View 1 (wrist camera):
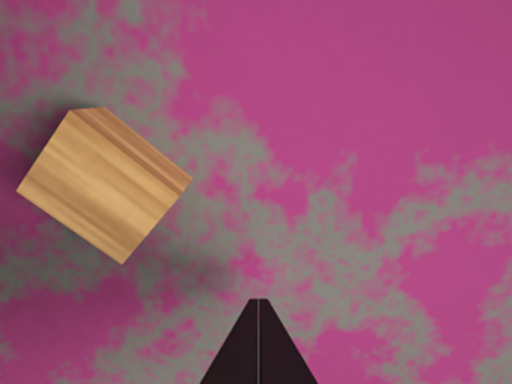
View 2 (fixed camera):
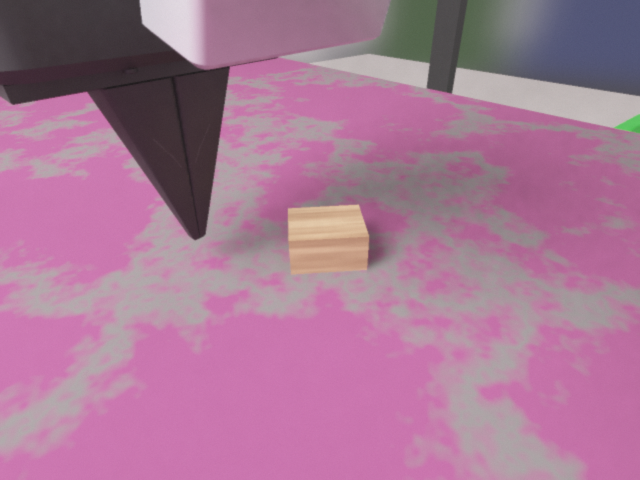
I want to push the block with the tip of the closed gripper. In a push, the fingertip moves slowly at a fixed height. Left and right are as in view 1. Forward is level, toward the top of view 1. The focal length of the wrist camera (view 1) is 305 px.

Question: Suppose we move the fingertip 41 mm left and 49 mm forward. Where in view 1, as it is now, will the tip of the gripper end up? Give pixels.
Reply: [129, 172]

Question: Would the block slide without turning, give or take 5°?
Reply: No

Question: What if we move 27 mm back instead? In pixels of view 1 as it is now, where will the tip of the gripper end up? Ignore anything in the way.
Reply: [258, 360]

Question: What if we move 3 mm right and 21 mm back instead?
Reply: [266, 349]

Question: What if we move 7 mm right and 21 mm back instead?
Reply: [277, 347]

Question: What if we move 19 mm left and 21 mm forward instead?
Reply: [203, 251]
